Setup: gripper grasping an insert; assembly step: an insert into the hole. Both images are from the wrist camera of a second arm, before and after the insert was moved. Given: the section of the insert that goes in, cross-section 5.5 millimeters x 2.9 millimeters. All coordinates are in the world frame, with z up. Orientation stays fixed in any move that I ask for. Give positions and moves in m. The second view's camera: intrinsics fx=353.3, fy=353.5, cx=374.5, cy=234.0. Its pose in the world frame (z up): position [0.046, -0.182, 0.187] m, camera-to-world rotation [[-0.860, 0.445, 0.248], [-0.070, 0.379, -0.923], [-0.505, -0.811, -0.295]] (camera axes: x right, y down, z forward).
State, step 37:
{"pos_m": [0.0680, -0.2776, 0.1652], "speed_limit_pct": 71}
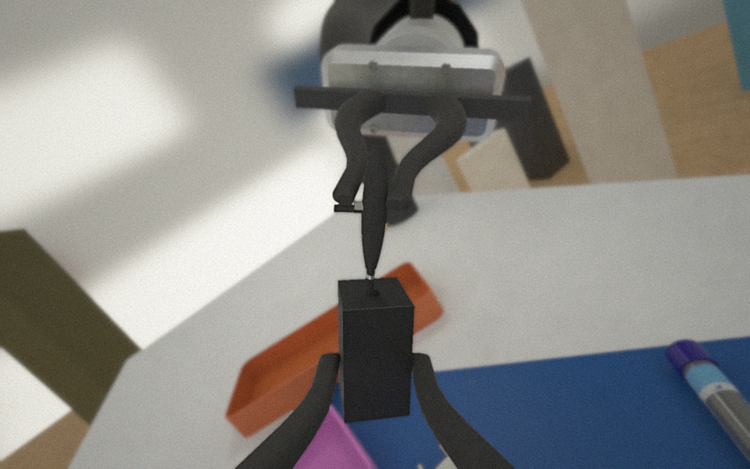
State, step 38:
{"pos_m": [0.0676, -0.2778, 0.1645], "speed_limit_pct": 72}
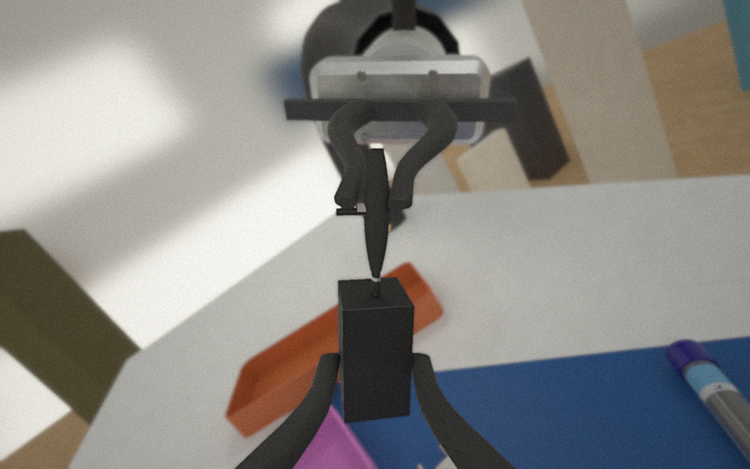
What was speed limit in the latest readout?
72%
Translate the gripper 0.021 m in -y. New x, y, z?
[0.0676, -0.2988, 0.1645]
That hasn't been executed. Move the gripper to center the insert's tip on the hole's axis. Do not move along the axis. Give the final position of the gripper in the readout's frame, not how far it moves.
[0.0676, -0.2779, 0.1645]
